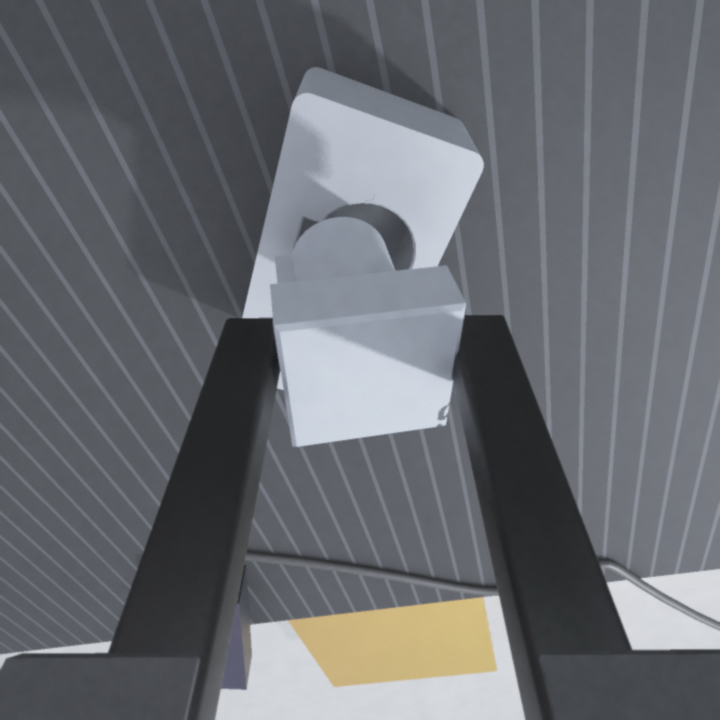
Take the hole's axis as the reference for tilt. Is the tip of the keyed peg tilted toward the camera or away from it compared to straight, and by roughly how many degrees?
Toward the camera, 5°

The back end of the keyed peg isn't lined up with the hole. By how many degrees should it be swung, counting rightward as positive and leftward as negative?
-10°

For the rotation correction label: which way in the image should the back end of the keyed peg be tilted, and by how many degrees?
Left, 10°

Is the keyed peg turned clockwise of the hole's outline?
No.

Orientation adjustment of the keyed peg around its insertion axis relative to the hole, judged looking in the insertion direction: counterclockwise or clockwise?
clockwise

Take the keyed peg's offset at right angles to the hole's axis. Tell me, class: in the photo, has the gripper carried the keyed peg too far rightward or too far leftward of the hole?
It has carried it too far leftward.

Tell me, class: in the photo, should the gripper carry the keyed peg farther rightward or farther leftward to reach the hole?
It should carry it farther rightward.
